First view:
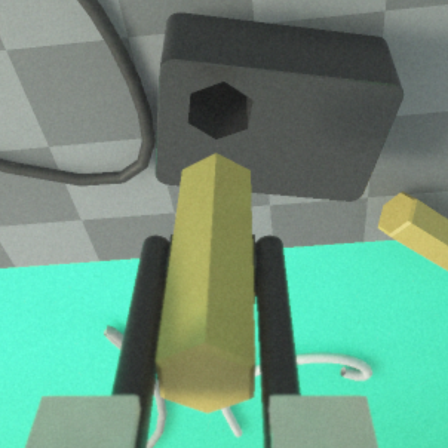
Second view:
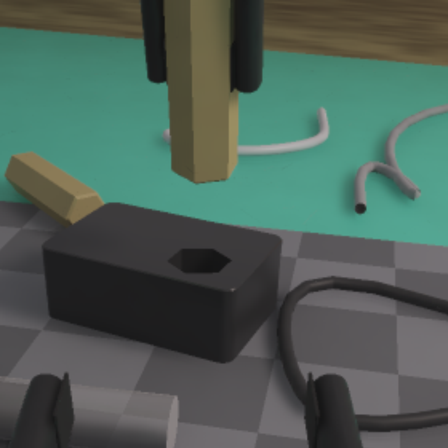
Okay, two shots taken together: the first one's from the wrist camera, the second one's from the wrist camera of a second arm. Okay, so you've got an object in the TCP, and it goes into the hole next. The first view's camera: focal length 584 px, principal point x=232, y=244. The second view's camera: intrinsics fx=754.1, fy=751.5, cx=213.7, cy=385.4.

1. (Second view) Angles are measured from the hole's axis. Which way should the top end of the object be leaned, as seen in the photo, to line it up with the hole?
Right
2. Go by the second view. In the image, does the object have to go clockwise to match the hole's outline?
Yes.
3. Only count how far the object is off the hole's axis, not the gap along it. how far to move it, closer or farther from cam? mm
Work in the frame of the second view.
closer, 1.7 mm
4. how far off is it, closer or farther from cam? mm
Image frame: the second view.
farther, 1.7 mm
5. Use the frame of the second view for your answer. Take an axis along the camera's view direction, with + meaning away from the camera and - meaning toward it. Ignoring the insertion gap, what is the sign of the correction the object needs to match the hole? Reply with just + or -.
-
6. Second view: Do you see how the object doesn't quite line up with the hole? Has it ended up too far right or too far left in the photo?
It's ended up too far right.
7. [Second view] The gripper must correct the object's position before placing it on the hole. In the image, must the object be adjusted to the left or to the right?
To the left
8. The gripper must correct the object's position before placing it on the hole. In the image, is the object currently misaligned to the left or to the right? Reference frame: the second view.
To the right
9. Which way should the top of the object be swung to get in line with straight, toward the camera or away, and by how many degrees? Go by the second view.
Away from the camera, 9°
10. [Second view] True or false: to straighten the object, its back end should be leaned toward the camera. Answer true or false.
false
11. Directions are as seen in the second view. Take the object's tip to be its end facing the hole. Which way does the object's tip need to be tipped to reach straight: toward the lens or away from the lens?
Toward the lens, by 9°.
